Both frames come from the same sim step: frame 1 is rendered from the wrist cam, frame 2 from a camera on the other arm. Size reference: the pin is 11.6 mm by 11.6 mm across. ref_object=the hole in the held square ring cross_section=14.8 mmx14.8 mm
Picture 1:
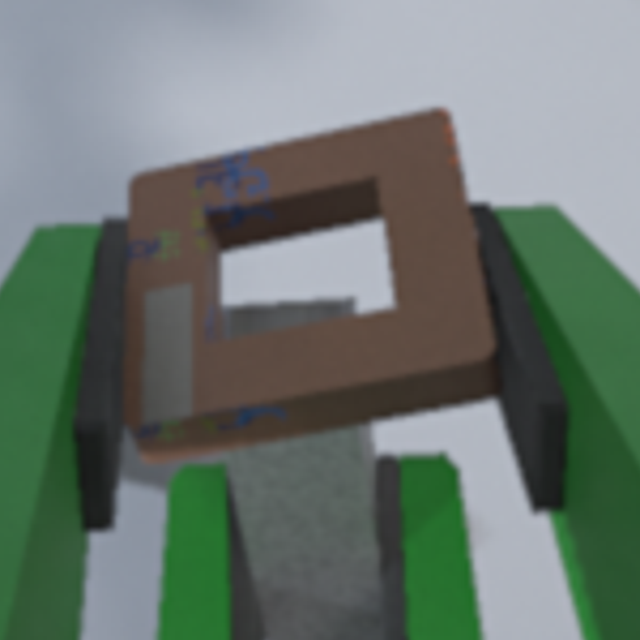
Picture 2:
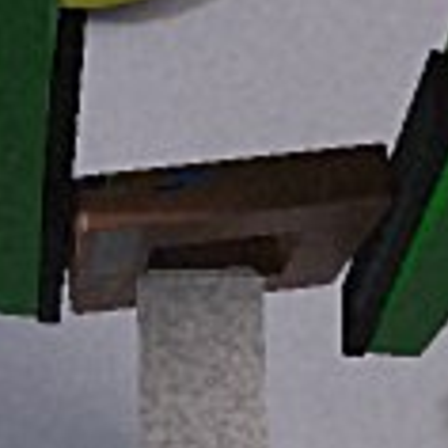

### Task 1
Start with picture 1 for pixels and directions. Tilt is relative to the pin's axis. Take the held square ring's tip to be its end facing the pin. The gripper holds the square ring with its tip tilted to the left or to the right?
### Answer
The tip is tilted to the right.
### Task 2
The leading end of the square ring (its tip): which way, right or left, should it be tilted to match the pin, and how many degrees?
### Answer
Left, 7°
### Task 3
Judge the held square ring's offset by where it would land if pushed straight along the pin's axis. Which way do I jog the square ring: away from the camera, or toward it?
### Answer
toward
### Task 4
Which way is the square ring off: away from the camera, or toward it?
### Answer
away
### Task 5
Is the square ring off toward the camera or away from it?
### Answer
away
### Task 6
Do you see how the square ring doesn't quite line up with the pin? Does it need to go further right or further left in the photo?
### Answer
It needs to go further left.
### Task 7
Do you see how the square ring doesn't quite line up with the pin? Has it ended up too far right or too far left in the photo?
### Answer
It's ended up too far right.
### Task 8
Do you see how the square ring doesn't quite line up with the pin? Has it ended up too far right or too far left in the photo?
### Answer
It's ended up too far right.
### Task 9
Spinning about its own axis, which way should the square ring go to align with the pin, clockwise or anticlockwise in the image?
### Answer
It should go clockwise.
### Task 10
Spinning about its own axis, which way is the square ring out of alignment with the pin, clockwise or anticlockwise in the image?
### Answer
It's out anticlockwise.
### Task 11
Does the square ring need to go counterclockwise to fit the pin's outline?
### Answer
No
